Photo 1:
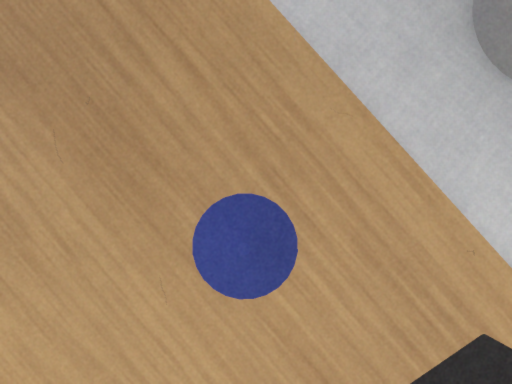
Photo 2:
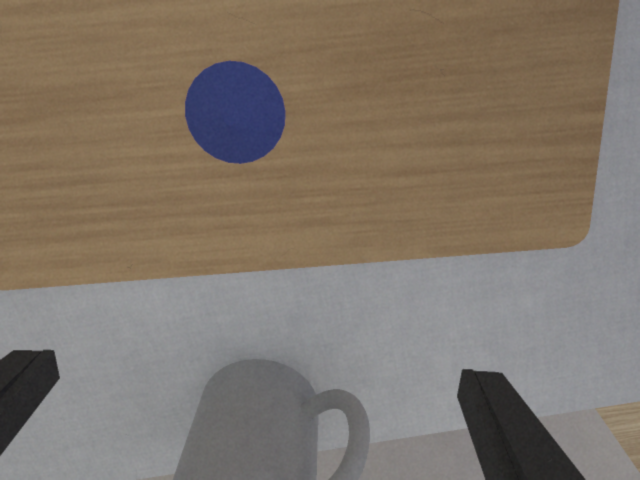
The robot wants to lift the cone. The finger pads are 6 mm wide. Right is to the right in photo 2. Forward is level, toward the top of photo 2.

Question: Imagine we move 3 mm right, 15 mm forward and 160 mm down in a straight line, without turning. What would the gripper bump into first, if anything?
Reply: The cone
